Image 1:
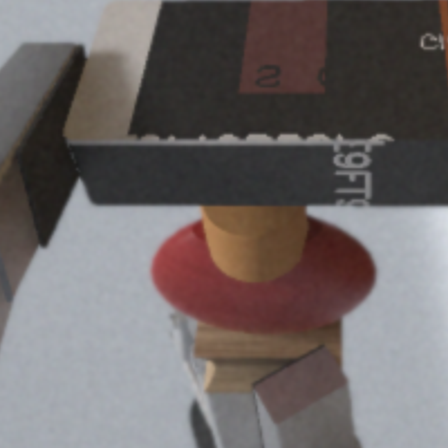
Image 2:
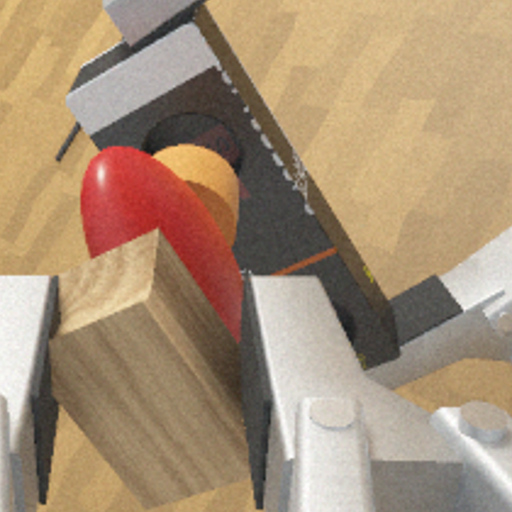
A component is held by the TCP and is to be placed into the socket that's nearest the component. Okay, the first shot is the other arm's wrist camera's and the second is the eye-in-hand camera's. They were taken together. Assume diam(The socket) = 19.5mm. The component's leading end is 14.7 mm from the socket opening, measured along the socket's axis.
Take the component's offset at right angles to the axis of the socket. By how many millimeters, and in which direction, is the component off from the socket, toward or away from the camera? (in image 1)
1.0 mm toward the camera
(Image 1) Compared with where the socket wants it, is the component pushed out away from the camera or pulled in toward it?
Pulled in
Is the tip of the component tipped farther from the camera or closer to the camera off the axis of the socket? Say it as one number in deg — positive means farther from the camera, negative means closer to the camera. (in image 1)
0
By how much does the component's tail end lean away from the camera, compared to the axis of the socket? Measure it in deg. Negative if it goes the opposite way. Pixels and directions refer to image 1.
0
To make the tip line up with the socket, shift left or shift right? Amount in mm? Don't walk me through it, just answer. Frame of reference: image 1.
1.4 mm right
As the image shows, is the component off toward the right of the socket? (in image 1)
No
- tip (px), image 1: (251,192)
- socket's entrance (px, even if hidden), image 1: (251,132)
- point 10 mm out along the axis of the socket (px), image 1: (257,169)
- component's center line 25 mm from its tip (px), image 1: (263,268)
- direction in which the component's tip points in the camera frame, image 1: [-0.04, -0.73, -0.68]
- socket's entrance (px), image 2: (191,161)
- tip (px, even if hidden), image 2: (187,189)
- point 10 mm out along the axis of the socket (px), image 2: (187,185)
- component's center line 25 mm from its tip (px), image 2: (173,263)
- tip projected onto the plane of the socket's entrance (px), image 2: (194,153)
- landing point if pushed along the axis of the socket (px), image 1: (243,138)
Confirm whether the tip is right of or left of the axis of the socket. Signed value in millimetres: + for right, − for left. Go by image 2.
0.2
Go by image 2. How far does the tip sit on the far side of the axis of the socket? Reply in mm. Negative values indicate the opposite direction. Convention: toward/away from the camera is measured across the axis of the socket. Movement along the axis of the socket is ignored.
-1.8
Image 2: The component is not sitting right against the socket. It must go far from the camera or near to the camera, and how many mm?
Far from the camera, by 1.8 mm.
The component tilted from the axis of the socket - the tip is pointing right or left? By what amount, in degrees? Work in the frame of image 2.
0°
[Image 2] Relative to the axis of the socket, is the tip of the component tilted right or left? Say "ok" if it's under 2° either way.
ok
